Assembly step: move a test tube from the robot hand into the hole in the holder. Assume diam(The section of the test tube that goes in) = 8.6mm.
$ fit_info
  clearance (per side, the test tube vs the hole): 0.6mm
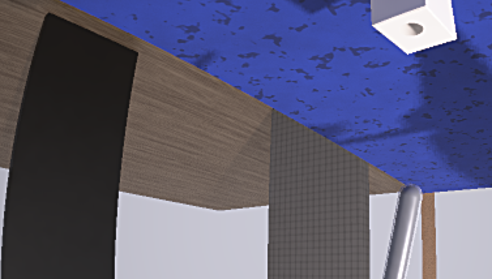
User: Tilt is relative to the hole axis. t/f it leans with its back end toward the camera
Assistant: false
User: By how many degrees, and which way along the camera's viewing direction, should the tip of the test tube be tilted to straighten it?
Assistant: 17.8° away from the camera
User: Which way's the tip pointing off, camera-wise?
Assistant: Toward the camera.
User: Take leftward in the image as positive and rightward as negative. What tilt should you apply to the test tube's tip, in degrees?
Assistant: 12.7°
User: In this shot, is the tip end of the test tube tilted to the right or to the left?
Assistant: It's tilted to the right.
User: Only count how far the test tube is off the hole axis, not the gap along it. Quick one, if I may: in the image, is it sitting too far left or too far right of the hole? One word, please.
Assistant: left
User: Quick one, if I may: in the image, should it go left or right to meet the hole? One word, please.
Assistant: right
